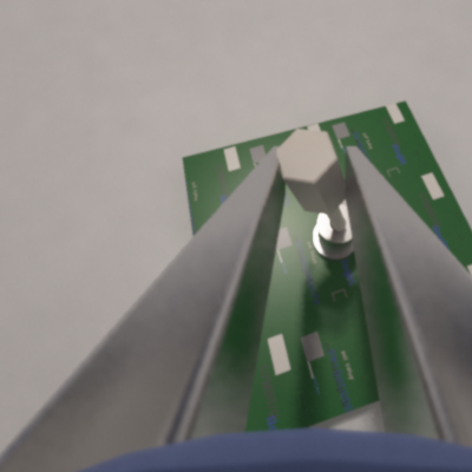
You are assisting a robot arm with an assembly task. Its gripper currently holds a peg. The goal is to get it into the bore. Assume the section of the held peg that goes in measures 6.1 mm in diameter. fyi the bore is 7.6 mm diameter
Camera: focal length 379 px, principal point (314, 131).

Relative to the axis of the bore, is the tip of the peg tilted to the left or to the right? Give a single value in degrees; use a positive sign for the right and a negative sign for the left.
+11
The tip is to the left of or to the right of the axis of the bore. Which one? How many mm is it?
0.8 mm right
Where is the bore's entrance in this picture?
(337, 223)
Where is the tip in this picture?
(339, 224)
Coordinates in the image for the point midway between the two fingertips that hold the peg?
(315, 170)
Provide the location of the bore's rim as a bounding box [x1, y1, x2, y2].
[329, 214, 346, 231]
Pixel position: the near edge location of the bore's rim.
(336, 231)
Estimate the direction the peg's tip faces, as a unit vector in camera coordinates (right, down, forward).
[0.20, 0.50, 0.84]
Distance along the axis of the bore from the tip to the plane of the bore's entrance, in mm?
3.1 mm
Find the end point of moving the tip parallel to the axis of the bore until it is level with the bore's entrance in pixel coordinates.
(338, 226)
